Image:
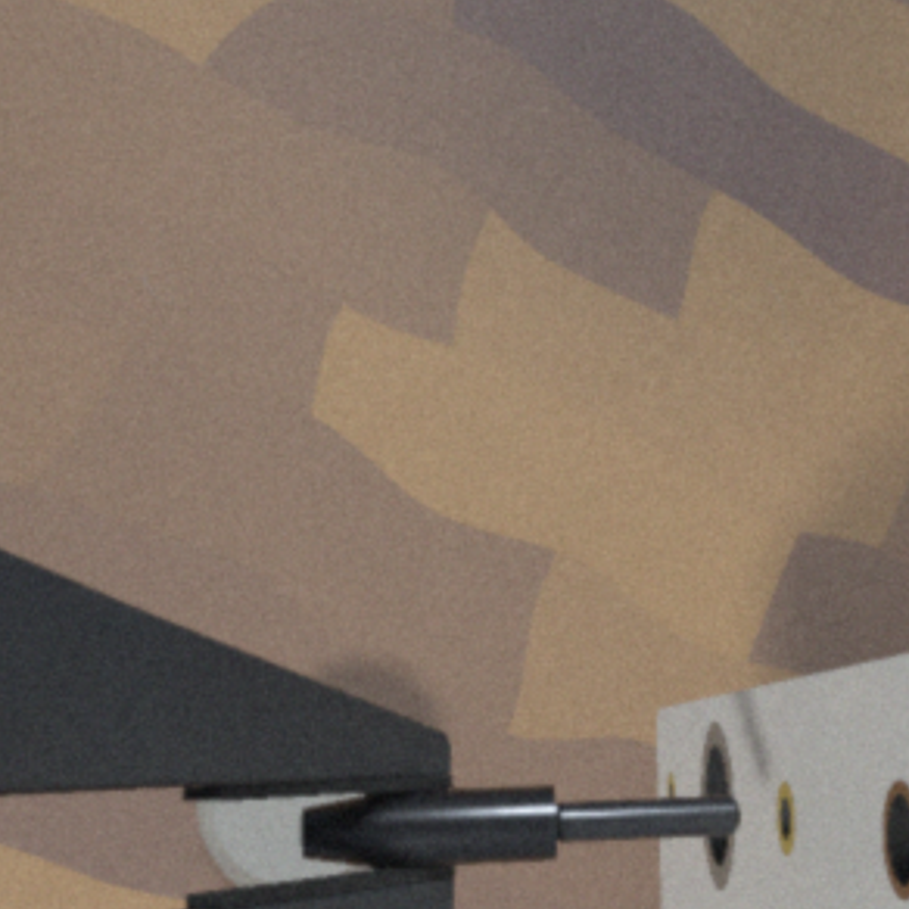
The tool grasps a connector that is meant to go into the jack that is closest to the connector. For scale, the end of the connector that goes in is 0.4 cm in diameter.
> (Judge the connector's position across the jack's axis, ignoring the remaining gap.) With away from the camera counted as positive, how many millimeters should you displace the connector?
-2.6 mm
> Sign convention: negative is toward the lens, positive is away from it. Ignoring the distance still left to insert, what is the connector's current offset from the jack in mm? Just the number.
2.6
